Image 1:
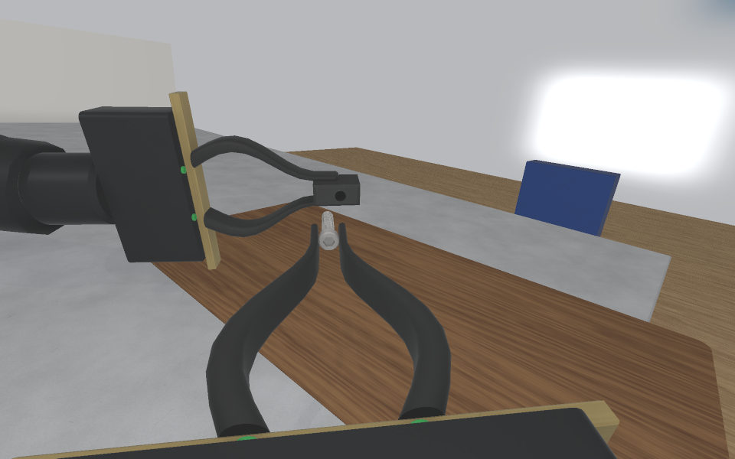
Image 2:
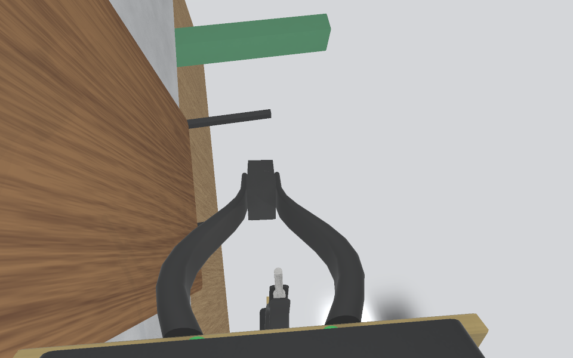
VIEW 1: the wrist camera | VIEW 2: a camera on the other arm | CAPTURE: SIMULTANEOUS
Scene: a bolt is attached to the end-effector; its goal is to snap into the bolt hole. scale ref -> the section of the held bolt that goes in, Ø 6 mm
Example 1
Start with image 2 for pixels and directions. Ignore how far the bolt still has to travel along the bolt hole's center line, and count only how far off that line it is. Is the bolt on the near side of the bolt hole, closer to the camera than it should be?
Yes
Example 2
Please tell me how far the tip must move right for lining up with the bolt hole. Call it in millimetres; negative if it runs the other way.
-10.6
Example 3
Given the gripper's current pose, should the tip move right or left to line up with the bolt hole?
Left
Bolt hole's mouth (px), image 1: x=340, y=196
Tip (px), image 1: x=327, y=216
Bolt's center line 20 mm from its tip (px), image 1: x=328, y=232
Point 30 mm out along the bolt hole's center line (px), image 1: x=342, y=214
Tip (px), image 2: x=278, y=270
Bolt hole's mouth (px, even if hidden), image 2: x=261, y=202
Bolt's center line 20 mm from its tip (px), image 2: x=279, y=288
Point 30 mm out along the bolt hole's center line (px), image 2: x=262, y=237
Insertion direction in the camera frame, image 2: [0.03, -0.85, -0.53]
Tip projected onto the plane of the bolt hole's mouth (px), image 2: x=278, y=211
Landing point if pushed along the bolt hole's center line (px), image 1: x=326, y=182
